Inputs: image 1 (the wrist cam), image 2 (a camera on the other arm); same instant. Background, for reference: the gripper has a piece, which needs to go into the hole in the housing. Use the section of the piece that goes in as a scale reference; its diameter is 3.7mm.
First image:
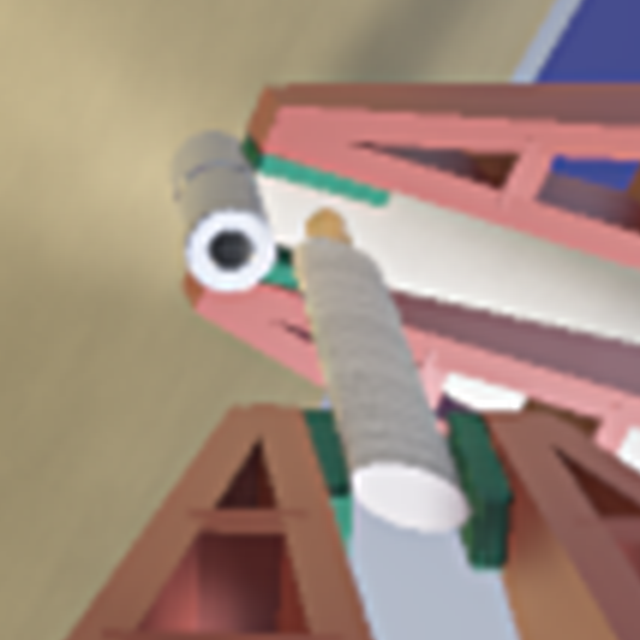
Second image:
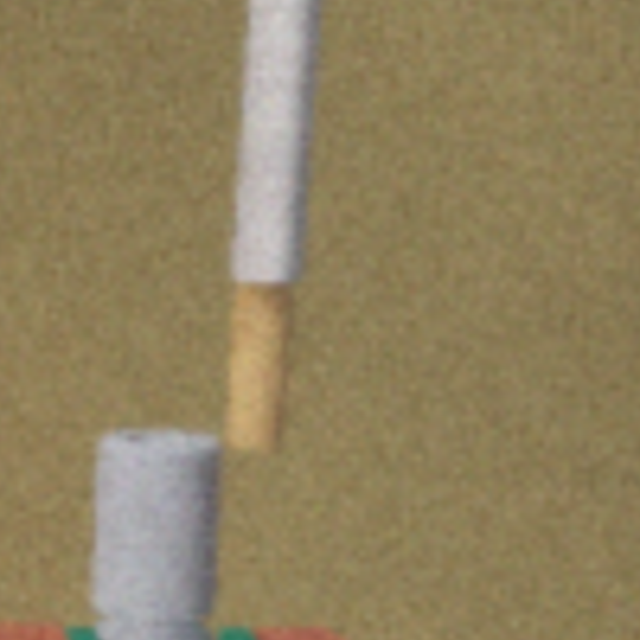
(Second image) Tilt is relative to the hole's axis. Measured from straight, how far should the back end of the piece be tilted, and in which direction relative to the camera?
2°, toward the camera
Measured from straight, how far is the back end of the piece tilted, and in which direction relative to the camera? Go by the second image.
2°, away from the camera
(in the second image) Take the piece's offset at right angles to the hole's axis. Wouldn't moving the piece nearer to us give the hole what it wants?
No
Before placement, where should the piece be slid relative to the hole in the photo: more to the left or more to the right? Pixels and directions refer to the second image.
It should be slid more to the left.
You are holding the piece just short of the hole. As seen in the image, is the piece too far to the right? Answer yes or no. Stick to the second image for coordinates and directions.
Yes
